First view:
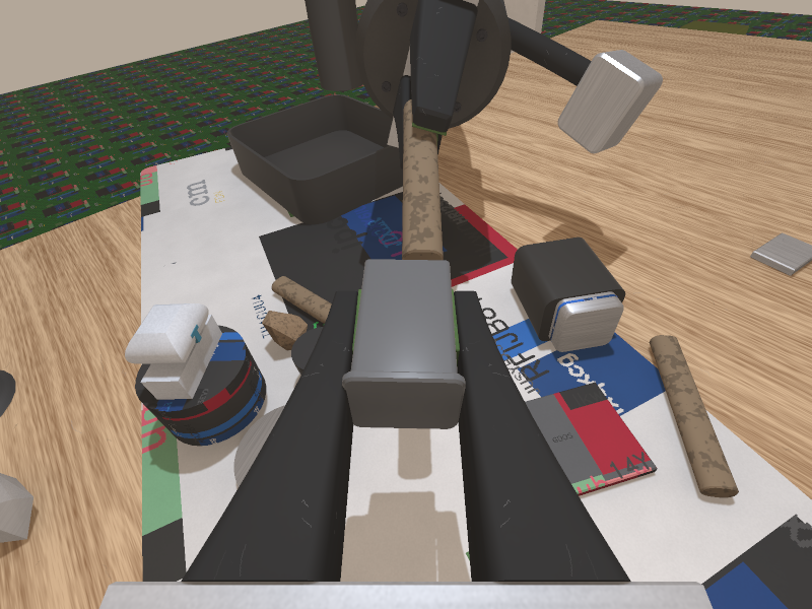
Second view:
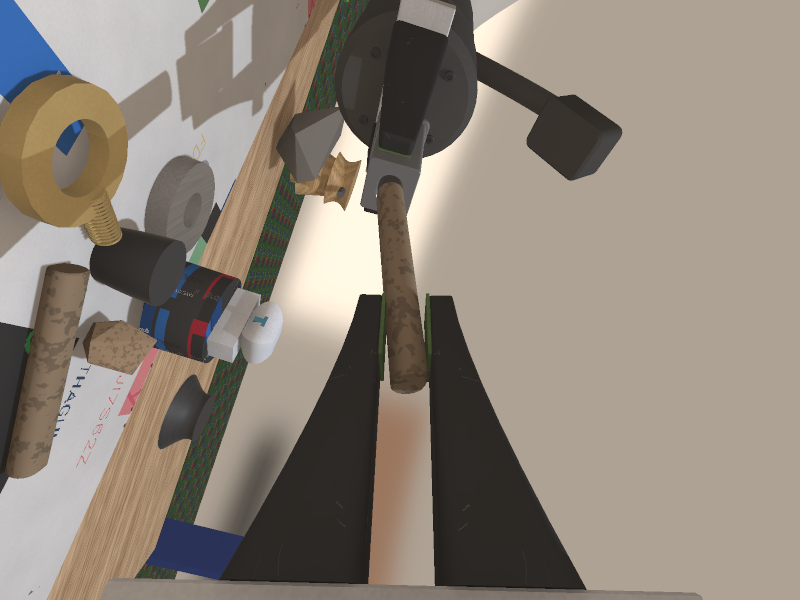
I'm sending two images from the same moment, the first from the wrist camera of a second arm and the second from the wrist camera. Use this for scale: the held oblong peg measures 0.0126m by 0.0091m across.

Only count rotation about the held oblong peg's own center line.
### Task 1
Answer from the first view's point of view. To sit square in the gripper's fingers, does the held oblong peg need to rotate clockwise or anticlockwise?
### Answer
Clockwise

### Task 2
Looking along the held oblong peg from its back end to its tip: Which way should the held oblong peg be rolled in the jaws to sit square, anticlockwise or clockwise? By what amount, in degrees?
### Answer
Anticlockwise, 12 degrees

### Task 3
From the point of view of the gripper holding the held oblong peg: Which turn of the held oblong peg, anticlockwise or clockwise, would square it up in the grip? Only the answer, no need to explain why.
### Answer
Anticlockwise

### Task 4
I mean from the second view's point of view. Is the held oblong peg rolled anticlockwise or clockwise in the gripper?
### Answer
Clockwise
